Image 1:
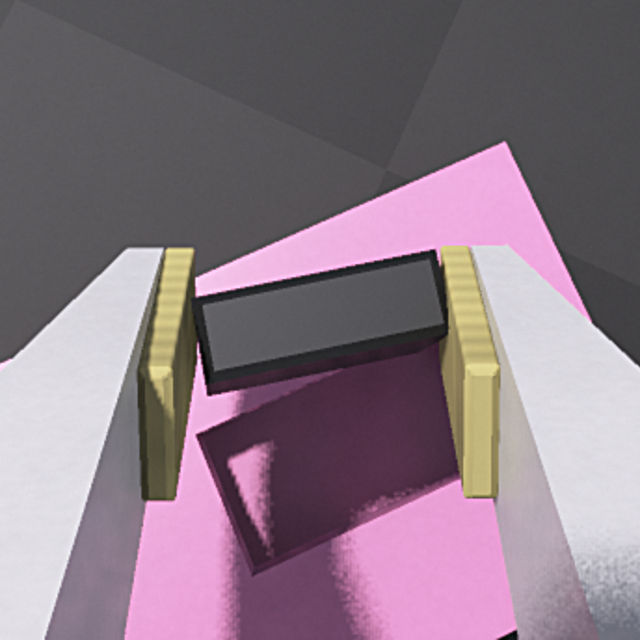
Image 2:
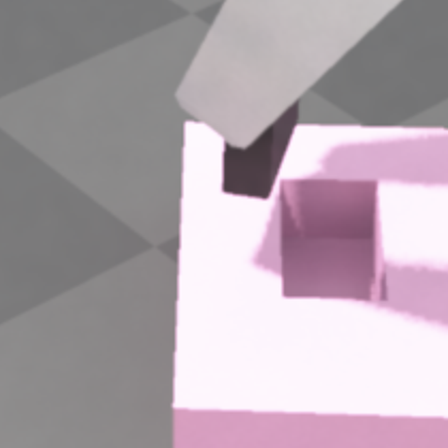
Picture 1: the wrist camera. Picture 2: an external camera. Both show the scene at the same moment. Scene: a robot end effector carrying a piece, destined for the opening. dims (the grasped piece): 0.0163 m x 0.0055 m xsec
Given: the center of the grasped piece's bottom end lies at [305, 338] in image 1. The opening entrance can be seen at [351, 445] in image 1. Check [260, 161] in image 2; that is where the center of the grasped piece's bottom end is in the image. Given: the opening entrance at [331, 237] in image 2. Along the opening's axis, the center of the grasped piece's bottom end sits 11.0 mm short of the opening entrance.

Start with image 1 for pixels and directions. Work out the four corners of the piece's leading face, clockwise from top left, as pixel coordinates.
[204, 331], [394, 292], [406, 346], [214, 386]
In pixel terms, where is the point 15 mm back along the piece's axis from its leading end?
[318, 321]
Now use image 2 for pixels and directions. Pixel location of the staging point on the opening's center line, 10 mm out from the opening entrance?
[337, 168]
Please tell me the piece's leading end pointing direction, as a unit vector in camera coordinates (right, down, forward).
[0.01, 0.81, 0.59]
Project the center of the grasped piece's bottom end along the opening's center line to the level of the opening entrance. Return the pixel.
[256, 237]
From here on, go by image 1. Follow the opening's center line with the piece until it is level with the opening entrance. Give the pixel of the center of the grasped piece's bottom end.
[304, 346]
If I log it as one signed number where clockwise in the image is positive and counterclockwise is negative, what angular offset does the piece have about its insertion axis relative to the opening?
12°
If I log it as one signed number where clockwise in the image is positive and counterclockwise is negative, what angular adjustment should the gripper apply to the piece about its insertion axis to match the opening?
-12°
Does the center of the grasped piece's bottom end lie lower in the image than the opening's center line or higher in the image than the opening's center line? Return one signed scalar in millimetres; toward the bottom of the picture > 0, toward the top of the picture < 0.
-7.9
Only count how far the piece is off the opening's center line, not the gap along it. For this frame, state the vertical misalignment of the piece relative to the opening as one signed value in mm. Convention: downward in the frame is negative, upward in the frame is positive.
+7.9 mm
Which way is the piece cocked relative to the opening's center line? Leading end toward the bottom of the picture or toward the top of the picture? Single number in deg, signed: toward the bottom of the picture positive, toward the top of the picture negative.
+1
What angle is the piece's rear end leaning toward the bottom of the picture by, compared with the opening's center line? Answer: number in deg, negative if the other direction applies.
-1
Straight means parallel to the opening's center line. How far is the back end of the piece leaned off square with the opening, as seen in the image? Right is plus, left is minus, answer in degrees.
2°
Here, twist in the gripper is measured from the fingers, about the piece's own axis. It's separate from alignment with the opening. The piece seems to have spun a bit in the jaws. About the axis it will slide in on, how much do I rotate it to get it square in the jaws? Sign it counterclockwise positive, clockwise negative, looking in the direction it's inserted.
-11°
